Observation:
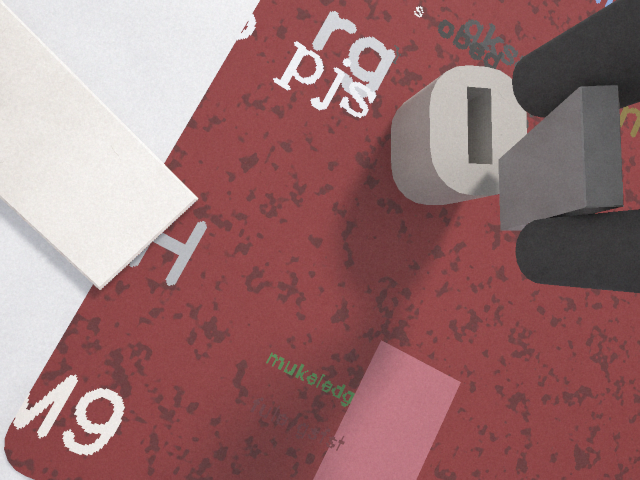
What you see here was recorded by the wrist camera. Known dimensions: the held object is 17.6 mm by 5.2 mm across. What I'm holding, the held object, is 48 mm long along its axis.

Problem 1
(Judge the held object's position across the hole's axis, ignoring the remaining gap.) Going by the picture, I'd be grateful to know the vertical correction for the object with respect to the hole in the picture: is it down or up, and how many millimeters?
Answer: Up, 19 mm
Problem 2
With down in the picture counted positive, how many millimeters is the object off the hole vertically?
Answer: 19 mm
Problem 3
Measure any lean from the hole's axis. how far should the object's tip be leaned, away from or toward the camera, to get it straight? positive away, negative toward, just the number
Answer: -20.6°
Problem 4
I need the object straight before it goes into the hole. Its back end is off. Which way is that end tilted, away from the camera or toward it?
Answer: Toward the camera.
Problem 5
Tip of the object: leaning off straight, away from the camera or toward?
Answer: Away
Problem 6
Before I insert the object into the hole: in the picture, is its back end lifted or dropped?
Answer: Lifted
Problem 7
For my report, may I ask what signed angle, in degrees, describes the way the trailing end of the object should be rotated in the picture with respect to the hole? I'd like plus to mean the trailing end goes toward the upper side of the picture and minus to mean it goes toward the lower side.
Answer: -7.9°
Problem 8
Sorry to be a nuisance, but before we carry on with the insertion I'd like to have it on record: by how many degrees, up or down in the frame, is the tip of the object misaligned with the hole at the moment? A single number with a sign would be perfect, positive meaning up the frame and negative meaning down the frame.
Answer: -7.9°
